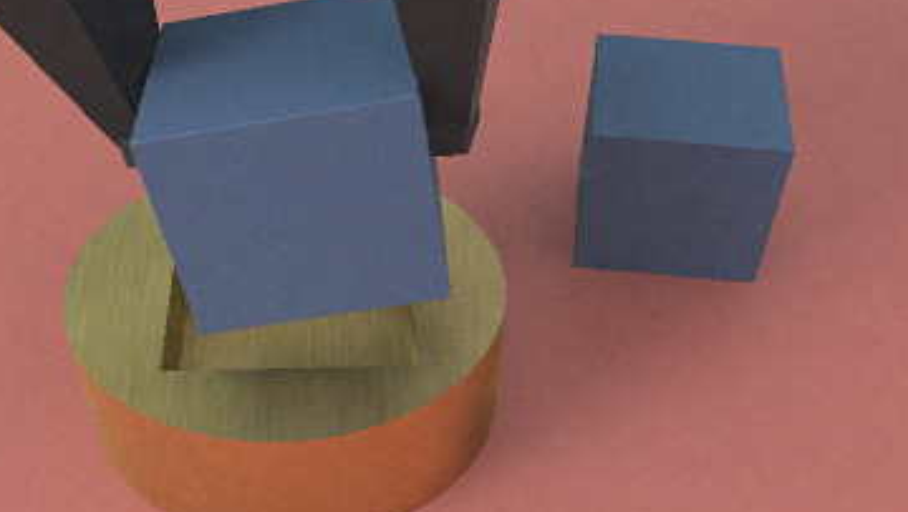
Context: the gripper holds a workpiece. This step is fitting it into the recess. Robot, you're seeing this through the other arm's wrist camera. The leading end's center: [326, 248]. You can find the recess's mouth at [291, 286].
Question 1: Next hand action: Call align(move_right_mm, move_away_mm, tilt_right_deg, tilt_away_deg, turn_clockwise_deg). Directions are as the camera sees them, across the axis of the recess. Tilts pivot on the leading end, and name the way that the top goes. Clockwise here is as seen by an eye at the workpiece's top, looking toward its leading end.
align(-7.2, 5.5, 9, -6, 0)

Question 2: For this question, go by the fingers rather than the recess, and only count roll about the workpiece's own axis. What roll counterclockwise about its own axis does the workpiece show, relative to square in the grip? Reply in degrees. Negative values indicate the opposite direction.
14

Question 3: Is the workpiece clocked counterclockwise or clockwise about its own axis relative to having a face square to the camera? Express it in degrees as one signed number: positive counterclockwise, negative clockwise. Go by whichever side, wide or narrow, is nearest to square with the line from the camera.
-8

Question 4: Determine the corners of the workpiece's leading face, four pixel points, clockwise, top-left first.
[220, 205], [437, 170], [451, 298], [201, 336]

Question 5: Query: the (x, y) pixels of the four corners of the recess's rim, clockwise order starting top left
[179, 215], [406, 211], [417, 365], [160, 371]

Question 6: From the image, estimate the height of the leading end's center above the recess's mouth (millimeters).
12.3

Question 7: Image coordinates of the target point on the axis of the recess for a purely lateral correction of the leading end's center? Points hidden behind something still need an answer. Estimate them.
[285, 231]

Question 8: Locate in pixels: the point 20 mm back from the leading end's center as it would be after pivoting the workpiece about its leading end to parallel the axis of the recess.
[319, 147]

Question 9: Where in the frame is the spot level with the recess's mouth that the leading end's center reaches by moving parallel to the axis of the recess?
[330, 302]
